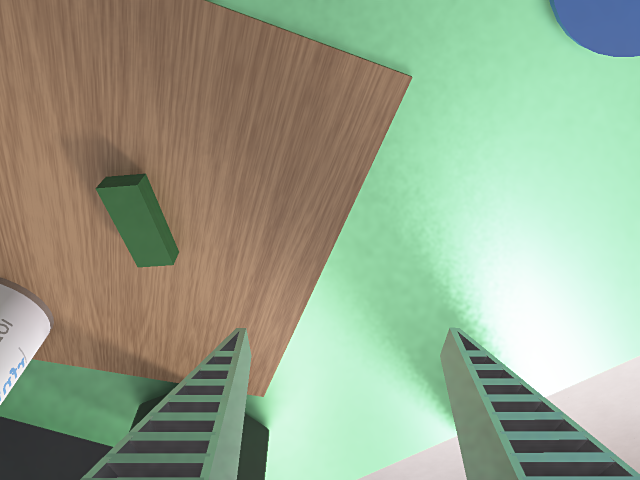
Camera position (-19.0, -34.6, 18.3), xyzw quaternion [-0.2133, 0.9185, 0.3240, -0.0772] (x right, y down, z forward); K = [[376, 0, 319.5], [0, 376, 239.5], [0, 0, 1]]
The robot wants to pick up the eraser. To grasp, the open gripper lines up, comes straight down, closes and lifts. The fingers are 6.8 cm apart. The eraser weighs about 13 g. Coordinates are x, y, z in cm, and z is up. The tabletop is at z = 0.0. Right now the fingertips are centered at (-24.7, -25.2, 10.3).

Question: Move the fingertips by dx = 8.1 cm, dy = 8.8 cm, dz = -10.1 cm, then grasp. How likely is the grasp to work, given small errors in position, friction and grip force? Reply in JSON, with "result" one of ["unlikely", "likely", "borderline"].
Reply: {"result": "likely"}
